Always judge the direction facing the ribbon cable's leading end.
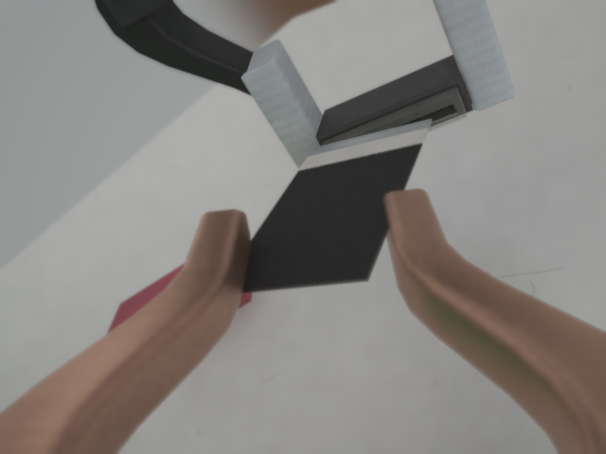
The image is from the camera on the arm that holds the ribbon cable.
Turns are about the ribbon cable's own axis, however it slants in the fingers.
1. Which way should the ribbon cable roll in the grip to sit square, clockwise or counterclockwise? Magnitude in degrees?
Counterclockwise, 18 deg
